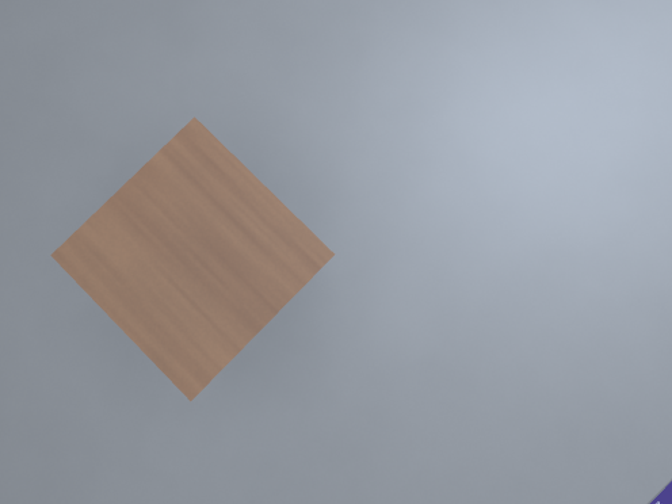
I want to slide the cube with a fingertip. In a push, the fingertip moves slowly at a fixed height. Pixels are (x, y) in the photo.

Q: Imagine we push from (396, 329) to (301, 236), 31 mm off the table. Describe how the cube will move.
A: It slides, and turns counterclockwise by about 20° (seen from above).
